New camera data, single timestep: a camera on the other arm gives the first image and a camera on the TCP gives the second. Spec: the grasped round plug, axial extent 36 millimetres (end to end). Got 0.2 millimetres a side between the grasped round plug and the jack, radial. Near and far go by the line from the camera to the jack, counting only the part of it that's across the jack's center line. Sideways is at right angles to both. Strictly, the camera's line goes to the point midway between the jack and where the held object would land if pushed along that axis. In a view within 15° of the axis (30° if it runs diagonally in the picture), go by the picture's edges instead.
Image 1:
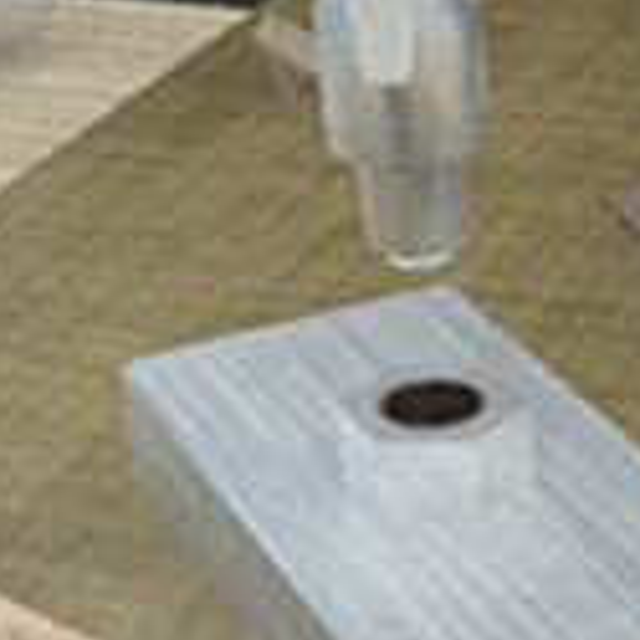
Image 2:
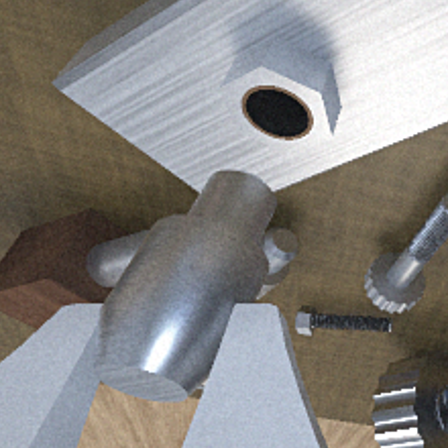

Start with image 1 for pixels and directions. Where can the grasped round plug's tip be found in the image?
(421, 249)

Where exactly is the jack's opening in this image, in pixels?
(432, 403)

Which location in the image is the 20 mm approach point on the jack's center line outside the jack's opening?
(420, 238)

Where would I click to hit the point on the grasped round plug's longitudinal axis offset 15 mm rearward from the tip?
(408, 124)

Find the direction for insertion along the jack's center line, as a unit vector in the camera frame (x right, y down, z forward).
[0.09, 0.94, 0.34]

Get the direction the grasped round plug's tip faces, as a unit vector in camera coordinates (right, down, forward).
[0.12, 0.91, 0.39]

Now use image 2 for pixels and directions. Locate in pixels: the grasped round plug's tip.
(246, 186)

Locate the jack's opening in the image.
(277, 113)

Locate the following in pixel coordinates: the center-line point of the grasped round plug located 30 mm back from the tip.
(162, 346)

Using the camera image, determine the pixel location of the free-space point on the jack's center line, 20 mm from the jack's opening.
(244, 192)

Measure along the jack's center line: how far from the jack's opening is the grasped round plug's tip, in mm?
18.8 mm

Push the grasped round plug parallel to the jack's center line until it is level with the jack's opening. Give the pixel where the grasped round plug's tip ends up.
(277, 113)

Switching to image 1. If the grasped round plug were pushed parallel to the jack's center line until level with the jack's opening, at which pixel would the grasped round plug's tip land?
(432, 403)

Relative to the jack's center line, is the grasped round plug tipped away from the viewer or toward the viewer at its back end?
Toward

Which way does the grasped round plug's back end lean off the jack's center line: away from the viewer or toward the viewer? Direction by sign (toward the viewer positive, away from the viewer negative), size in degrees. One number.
3
